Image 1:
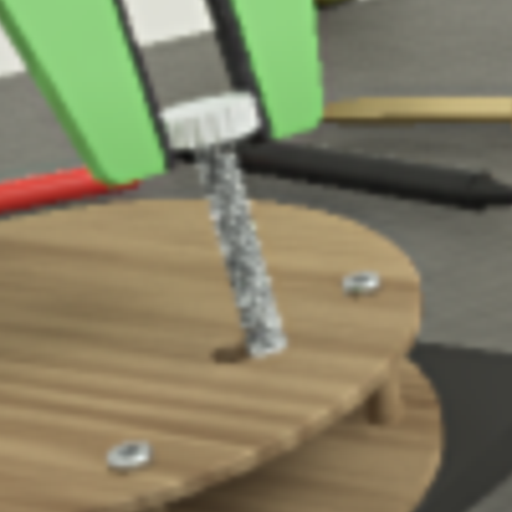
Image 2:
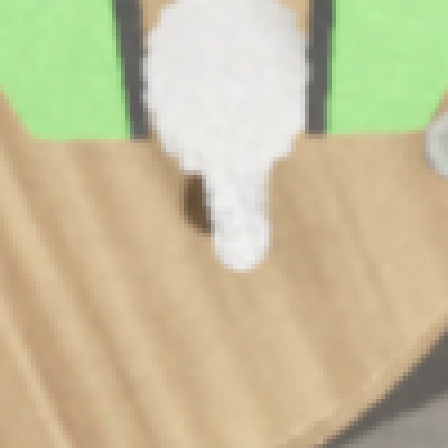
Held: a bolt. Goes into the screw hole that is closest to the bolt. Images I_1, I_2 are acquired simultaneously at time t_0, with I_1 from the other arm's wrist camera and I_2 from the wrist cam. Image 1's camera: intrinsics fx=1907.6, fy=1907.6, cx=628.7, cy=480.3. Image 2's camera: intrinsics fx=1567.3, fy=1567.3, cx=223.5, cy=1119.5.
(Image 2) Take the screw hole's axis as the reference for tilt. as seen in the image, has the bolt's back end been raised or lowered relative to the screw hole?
it's been raised.

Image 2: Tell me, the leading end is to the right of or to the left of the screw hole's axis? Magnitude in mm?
Right, 2.7 mm

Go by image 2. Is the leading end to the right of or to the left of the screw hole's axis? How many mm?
Right, 2.7 mm

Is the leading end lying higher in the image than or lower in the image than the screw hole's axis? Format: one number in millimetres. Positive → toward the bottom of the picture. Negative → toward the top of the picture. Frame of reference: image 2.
3.6

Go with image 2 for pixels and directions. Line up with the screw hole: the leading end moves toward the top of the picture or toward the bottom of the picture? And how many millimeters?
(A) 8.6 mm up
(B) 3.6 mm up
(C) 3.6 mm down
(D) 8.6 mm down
B

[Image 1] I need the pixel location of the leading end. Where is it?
(267, 349)

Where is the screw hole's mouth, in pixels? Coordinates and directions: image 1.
(235, 352)

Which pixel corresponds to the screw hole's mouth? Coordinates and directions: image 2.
(212, 198)

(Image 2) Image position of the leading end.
(241, 241)

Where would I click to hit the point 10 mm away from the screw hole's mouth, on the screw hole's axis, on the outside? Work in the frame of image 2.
(205, 168)

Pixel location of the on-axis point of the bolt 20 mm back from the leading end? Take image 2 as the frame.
(232, 140)

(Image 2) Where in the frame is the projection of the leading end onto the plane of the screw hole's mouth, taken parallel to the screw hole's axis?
(241, 242)

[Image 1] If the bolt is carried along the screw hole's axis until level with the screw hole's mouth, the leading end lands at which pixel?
(268, 353)

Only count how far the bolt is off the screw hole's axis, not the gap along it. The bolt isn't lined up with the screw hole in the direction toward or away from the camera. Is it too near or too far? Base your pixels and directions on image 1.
Too near

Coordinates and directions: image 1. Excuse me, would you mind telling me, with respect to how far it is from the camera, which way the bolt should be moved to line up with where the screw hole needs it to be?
Farther from the camera
